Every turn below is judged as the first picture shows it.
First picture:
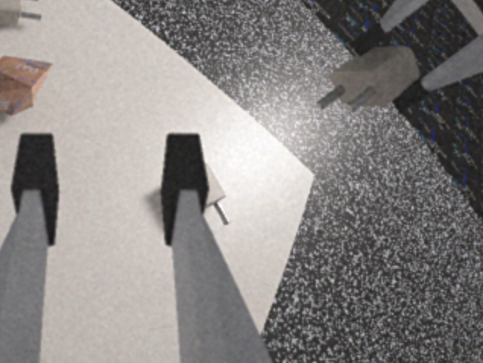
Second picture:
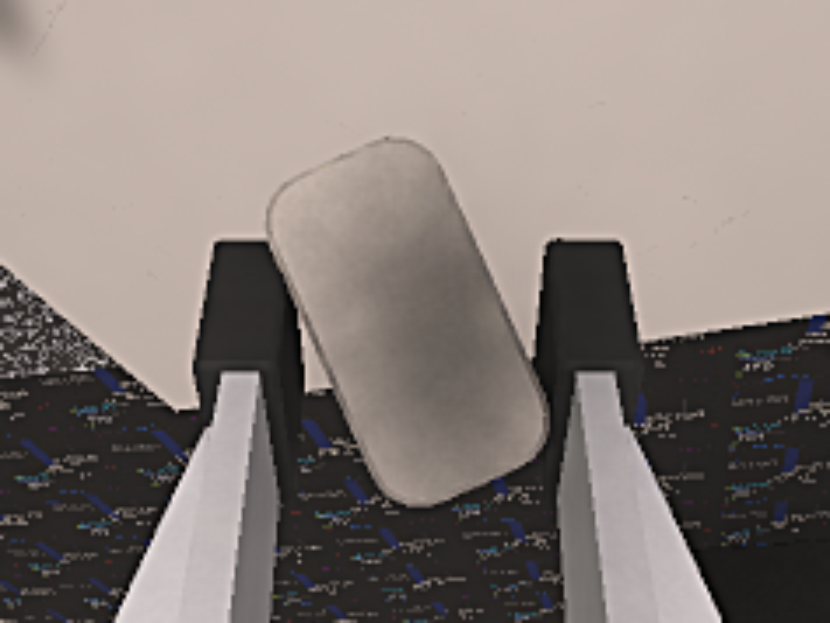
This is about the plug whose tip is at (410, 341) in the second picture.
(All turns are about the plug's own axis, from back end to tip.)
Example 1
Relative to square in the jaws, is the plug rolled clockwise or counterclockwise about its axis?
clockwise

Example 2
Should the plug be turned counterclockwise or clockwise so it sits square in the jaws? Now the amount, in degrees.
counterclockwise, 24°
